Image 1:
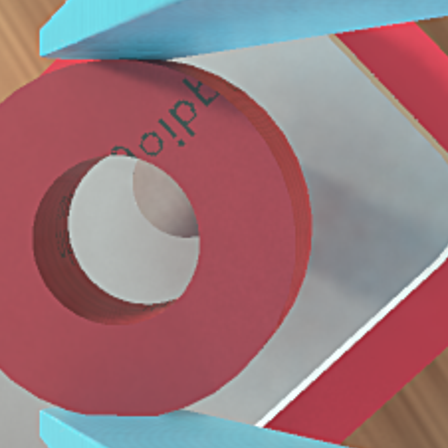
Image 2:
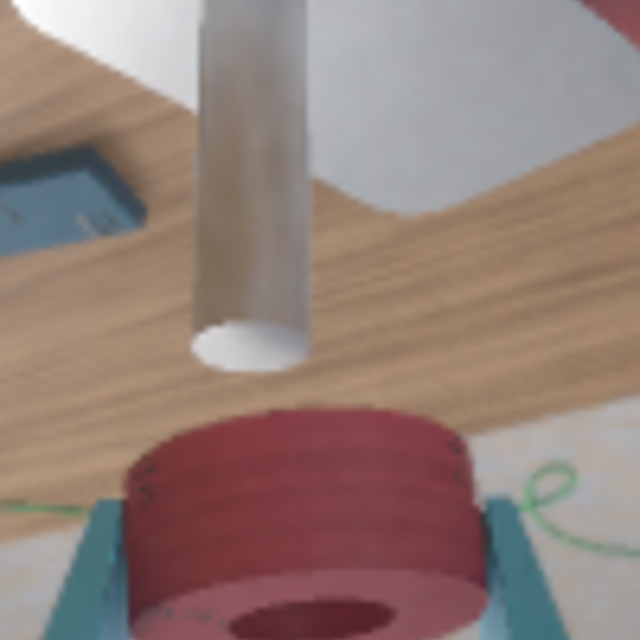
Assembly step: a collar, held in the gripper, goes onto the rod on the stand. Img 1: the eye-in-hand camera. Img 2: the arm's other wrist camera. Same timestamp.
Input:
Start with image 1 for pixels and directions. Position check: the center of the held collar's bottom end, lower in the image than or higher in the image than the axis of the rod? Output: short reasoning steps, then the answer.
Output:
Leading end at (145, 225), rod at (186, 182)
Gap along the axis ≈ 13.5 mm
Pushed straight on, it lands at (166, 224)
Its miss has a component of 41.5 px toward the bottom of the picture
Scale that way ≈ 8.62 px/mm
Offset = 41.5 / 8.62 = 4.8 mm
Answer: lower
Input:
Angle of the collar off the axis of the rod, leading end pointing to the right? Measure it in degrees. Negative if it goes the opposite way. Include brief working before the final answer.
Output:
Leading end at (145, 225)
10 mm back along its center line: (127, 234)
If it were straight, that would be at (127, 226)
The difference has a component of 0.5 px to the left
At about 9.45 px/mm, that's 0.5 / 9.45 = 0.1 mm
Its back end leans asin(0.1 / 10) = 1° that way, so its leading end points to the right
Answer: 1
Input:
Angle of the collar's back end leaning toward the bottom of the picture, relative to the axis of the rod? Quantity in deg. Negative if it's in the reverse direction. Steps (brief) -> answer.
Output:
Leading end at (145, 225)
10 mm back along its center line: (127, 234)
If it were straight, that would be at (127, 226)
The difference has a component of 7.7 px toward the bottom of the picture
At about 9.63 px/mm, that's 7.7 / 9.63 = 0.8 mm
Its back end leans asin(0.8 / 10) = 5° that way, so its leading end points toward the top of the picture
Answer: 5
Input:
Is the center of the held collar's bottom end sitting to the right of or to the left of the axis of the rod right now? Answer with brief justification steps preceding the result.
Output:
Leading end at (145, 225), rod at (186, 182)
Gap along the axis ≈ 13.5 mm
Pushed straight on, it lands at (166, 224)
Its miss has a component of 19.7 px to the left
Scale that way ≈ 8.5 px/mm
Offset = 19.7 / 8.5 = 2.3 mm
Answer: left
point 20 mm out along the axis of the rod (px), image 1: (155, 180)
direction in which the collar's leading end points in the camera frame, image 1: [0.22, -0.08, 0.97]
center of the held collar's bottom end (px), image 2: (298, 474)
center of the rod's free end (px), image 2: (251, 348)
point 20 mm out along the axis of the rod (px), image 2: (250, 526)
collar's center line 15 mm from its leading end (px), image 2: (310, 612)
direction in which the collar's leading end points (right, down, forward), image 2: [-0.06, -0.90, 0.44]
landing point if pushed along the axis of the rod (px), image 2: (297, 356)
